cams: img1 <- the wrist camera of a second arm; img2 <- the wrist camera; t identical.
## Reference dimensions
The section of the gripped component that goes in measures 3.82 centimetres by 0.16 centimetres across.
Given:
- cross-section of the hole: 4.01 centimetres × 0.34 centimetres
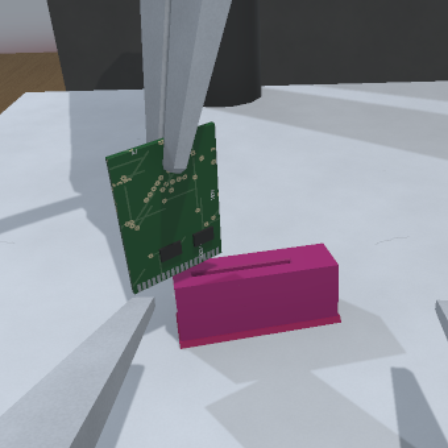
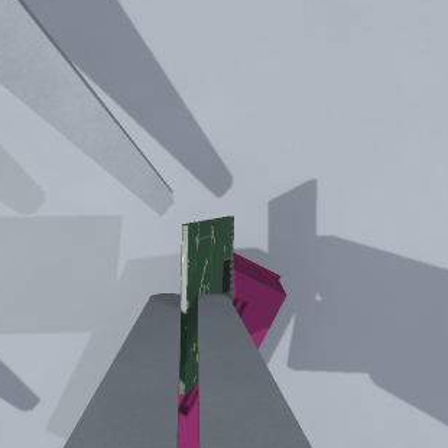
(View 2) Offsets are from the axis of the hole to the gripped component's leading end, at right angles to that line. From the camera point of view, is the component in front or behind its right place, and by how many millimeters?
In front, 24.4 mm

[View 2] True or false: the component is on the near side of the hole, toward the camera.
True

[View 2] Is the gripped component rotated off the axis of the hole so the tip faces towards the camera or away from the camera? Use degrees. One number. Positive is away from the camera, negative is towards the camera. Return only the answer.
+8

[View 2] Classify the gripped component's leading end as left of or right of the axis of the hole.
Right

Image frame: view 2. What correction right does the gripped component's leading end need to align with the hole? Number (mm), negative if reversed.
-9.0

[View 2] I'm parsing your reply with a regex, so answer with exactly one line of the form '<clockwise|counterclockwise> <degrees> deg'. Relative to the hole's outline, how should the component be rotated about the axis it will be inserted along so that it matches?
clockwise 26 deg

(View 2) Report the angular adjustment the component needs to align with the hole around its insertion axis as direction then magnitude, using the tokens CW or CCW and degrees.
CW 26

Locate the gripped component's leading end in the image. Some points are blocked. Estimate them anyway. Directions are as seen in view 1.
(179, 272)

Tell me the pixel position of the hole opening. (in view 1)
(242, 267)

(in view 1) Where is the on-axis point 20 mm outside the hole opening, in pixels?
(238, 221)

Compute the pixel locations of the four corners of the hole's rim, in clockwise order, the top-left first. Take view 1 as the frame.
(192, 272), (289, 258), (291, 262), (192, 276)

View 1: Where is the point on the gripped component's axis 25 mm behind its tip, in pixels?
(172, 220)

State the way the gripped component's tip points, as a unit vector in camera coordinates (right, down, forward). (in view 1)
[-0.03, 0.76, 0.65]

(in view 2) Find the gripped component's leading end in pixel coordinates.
(230, 281)

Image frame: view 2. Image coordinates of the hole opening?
(210, 358)

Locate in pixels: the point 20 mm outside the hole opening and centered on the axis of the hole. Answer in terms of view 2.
(212, 381)

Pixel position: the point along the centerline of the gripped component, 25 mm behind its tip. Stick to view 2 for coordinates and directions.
(213, 291)

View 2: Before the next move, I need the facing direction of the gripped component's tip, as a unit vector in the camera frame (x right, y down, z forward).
[0.25, -0.04, 0.97]

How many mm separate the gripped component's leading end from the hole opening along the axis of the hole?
5.1 mm

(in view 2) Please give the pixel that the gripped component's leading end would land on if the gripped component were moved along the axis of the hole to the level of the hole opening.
(229, 277)

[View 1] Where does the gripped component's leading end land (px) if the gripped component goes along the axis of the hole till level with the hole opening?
(180, 283)
